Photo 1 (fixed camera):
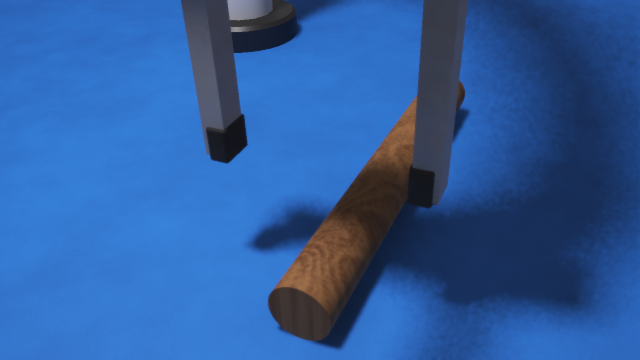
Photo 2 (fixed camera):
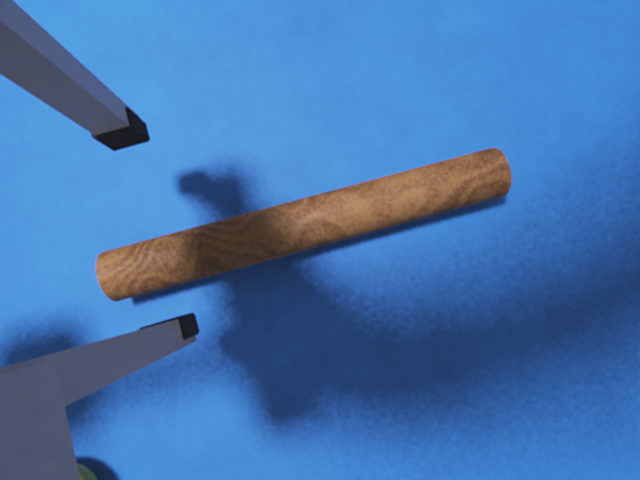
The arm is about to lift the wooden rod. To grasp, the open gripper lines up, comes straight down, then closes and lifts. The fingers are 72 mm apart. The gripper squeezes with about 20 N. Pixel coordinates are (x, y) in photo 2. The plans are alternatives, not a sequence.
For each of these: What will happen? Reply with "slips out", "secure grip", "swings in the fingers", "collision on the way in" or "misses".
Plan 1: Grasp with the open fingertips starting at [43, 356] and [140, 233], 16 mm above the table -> collision on the way in
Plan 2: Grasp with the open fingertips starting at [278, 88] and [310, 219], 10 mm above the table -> collision on the way in
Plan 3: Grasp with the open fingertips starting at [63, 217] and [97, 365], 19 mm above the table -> misses
